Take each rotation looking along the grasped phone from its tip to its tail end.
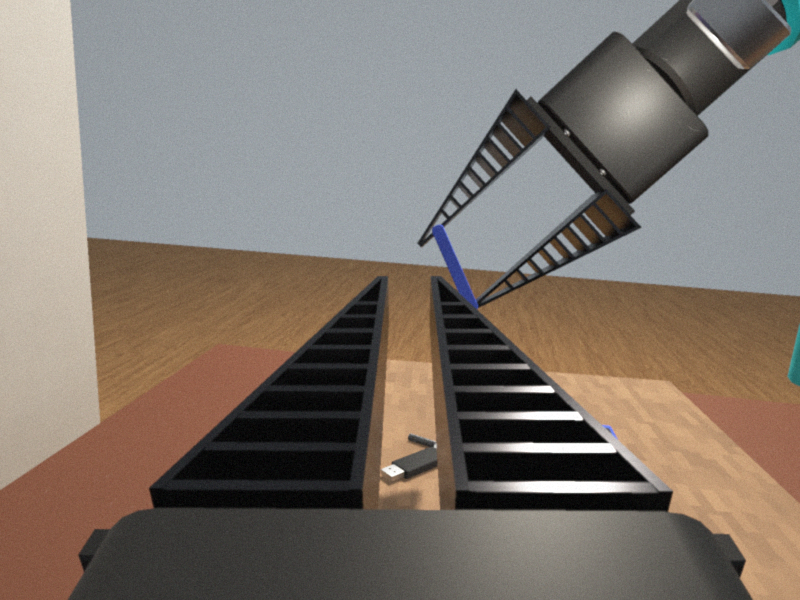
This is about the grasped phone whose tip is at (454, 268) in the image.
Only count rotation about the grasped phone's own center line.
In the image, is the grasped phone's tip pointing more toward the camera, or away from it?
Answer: toward

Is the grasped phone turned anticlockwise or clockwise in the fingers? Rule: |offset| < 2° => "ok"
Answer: clockwise

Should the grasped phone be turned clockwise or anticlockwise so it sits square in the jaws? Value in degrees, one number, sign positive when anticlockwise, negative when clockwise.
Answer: +18
